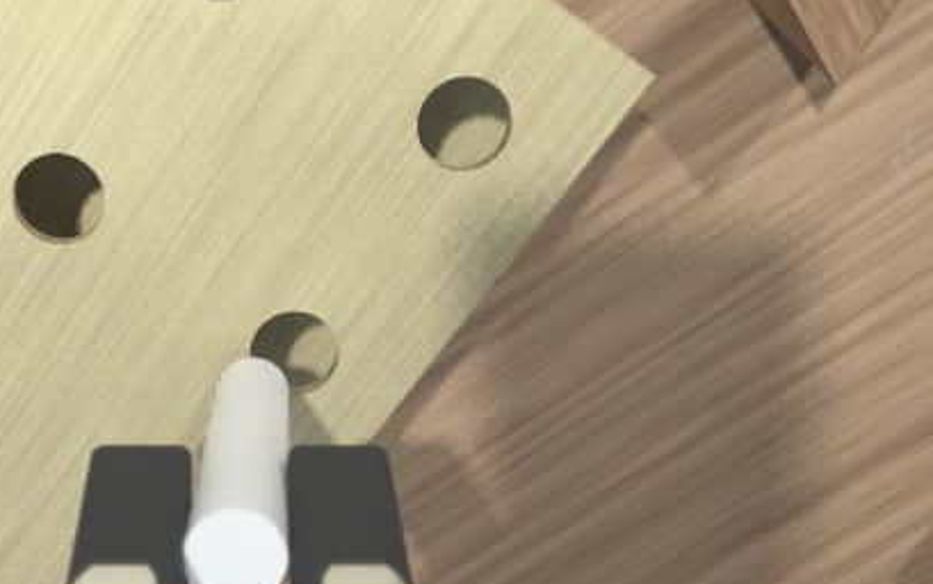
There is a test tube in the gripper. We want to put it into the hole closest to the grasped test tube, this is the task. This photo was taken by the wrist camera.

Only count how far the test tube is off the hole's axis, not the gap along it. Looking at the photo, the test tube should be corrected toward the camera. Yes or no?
Yes

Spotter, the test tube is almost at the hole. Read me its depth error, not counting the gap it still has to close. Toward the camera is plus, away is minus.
-3 mm

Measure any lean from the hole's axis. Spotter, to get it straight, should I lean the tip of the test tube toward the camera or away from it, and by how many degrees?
Toward the camera, 7°

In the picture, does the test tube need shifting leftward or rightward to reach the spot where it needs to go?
It needs shifting rightward.

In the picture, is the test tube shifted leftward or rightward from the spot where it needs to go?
It's shifted leftward.

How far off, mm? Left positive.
5 mm
